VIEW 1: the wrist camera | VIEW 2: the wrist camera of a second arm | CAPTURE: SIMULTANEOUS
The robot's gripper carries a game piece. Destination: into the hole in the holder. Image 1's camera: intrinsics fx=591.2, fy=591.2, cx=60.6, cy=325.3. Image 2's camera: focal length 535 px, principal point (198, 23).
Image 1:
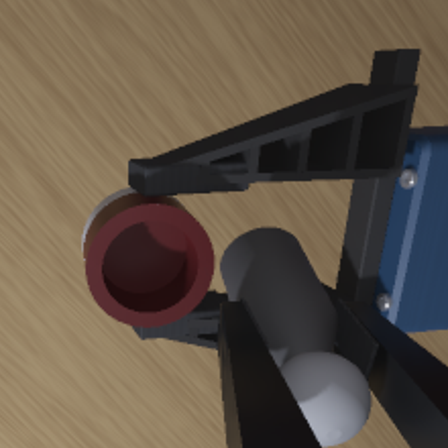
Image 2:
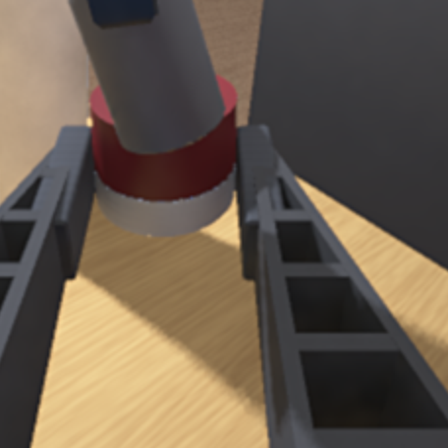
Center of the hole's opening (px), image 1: (150, 268)
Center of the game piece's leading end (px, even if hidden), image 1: (260, 260)
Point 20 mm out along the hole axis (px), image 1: (163, 296)
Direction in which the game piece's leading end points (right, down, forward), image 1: [0.02, -0.64, 0.77]
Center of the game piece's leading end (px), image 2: (173, 124)
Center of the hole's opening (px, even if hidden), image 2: (164, 94)
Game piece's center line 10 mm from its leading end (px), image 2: (155, 70)
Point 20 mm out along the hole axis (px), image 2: (162, 5)
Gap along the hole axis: 6.5 mm
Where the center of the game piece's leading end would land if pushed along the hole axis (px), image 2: (174, 158)
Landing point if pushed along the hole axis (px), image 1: (251, 252)
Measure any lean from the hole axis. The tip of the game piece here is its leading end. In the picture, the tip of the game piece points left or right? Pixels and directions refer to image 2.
right
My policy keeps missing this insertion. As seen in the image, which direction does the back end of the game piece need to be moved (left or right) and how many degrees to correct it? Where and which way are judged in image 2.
Right, 16 degrees
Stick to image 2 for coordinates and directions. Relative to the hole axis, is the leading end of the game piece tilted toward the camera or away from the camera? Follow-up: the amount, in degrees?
Toward, 3°
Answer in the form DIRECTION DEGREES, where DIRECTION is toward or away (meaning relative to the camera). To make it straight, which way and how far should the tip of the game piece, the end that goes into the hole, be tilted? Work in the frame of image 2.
away 3
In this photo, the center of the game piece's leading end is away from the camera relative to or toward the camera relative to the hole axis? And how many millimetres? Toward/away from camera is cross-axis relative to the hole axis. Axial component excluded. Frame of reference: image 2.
Toward, 24.6 mm
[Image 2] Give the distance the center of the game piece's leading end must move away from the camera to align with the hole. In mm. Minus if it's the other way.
24.6
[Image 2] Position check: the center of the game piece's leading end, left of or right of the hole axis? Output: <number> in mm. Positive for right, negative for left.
1.7
